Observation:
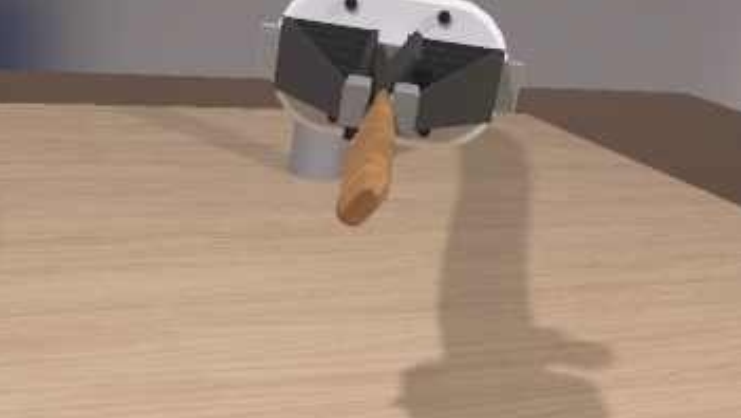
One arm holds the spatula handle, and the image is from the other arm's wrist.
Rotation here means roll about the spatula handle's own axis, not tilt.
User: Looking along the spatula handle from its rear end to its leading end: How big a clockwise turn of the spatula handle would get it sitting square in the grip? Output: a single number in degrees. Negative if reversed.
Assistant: 31.8
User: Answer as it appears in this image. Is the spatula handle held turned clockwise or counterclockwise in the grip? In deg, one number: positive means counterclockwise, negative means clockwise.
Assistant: -31.8
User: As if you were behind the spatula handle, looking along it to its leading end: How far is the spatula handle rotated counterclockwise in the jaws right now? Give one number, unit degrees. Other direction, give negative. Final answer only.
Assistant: 31.8
